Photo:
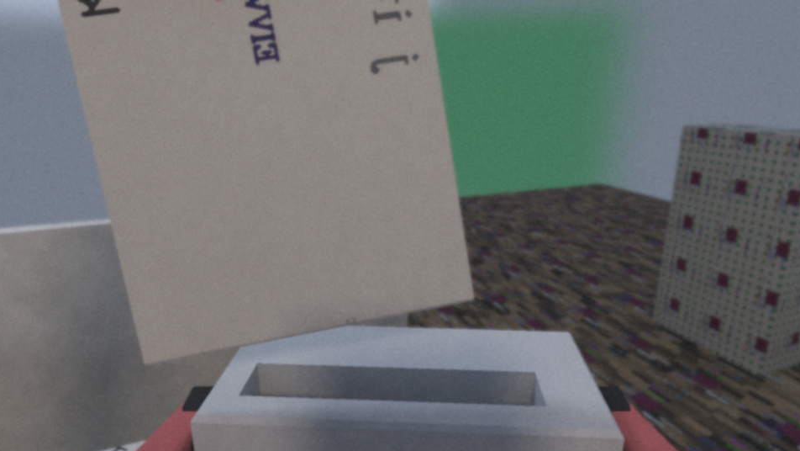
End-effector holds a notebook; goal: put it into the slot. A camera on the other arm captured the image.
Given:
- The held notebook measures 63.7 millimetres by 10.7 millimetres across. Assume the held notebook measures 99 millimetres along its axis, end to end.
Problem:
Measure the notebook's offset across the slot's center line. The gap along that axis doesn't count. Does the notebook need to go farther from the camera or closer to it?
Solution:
Farther from the camera, by 2.5 mm.

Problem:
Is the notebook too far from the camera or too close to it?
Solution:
Too close to the camera, by 2.5 mm.

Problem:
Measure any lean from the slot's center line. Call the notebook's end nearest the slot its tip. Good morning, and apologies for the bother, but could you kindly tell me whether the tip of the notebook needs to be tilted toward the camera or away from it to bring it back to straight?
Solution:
Away

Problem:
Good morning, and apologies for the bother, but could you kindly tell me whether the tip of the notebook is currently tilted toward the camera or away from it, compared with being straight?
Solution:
Toward

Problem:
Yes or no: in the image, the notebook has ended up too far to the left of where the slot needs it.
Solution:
Yes

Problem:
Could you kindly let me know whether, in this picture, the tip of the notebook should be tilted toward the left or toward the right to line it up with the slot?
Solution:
The tip should be tilted toward the left.

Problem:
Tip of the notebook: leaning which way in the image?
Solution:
Right
